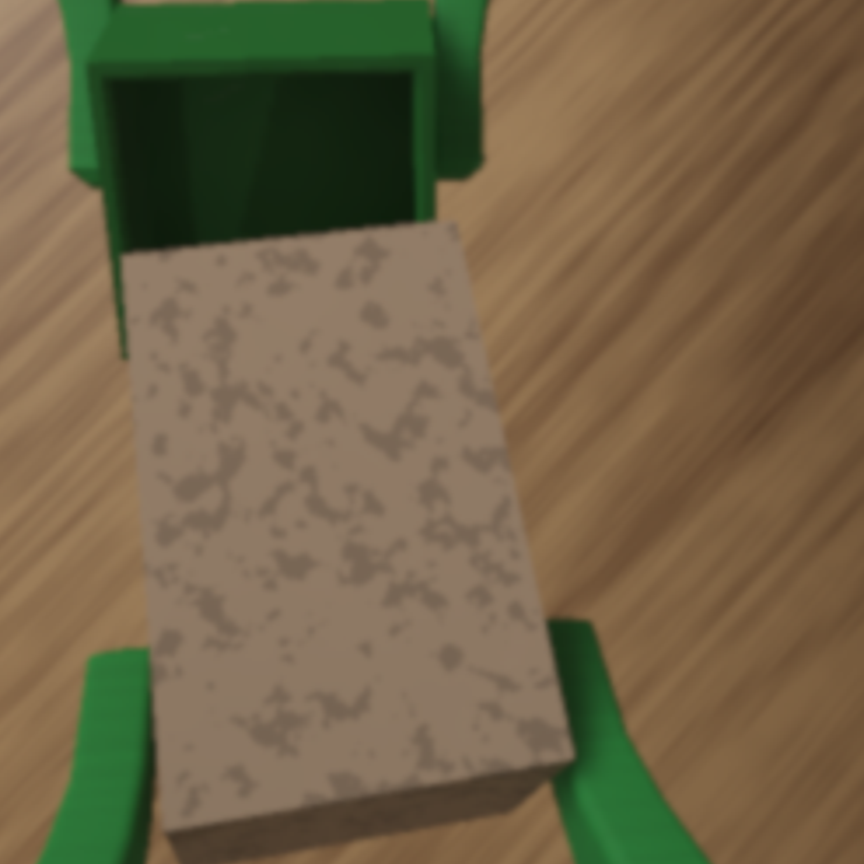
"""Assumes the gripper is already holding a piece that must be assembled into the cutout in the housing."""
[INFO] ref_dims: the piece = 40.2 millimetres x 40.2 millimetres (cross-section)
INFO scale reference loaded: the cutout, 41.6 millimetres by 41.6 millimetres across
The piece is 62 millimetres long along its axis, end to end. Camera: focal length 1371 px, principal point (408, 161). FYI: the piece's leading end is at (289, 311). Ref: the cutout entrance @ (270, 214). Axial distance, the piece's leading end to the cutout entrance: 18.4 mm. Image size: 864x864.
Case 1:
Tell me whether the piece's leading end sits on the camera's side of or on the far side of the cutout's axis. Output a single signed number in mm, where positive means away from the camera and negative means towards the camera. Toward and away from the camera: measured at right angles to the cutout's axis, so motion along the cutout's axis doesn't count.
4

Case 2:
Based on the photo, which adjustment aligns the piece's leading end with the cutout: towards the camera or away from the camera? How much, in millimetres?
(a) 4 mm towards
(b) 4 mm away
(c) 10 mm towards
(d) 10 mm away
a

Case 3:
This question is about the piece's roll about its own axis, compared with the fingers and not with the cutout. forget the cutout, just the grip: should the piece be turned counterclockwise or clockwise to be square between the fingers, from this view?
counterclockwise

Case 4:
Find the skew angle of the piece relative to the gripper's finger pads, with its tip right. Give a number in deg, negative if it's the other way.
-5

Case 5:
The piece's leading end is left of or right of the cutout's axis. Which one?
right

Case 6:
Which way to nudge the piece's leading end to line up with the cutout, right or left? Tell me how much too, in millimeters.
left, 4 mm

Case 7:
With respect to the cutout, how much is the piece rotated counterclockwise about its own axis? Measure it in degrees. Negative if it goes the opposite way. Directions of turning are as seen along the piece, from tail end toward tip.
-3

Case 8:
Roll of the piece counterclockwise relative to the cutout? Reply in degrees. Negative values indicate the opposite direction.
-3

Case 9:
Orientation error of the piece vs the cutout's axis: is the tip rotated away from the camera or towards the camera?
towards

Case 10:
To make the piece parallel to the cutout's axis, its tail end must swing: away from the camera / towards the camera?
towards

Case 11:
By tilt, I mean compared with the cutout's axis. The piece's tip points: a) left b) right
a
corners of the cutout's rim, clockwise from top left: (108, 82), (413, 74), (418, 336), (139, 343)
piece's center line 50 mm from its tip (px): (345, 707)
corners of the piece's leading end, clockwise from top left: (121, 255), (456, 220), (423, 356), (145, 390)
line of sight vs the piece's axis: 64°
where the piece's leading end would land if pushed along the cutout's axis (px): (297, 246)
